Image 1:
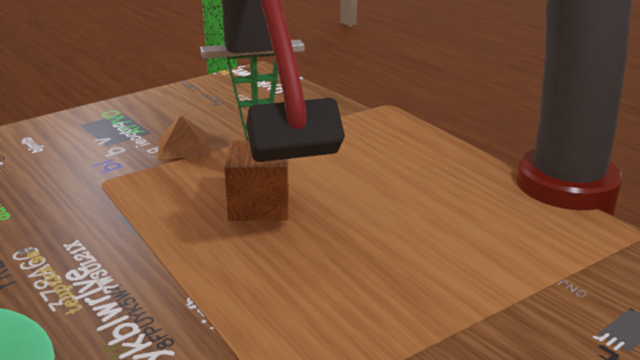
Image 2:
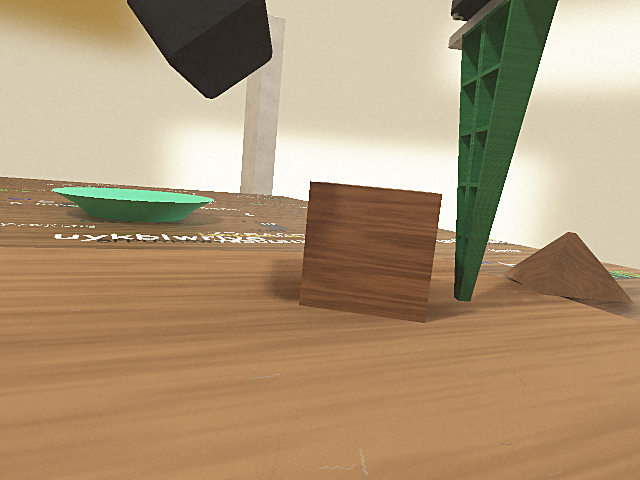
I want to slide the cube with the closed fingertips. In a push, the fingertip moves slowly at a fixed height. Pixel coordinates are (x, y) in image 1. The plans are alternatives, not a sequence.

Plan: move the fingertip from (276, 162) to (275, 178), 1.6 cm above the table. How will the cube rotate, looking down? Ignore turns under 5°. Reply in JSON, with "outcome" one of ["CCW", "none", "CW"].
{"outcome": "CW"}

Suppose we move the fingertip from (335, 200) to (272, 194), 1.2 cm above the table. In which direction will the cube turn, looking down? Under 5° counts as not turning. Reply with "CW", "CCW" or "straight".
straight

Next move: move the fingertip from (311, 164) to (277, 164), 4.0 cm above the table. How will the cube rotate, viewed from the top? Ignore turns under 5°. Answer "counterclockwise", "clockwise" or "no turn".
no turn

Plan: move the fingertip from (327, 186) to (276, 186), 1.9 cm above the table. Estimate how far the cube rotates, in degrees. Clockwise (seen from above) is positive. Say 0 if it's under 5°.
0

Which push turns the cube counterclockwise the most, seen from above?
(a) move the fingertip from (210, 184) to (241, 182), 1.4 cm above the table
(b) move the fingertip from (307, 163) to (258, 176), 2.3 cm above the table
(b)
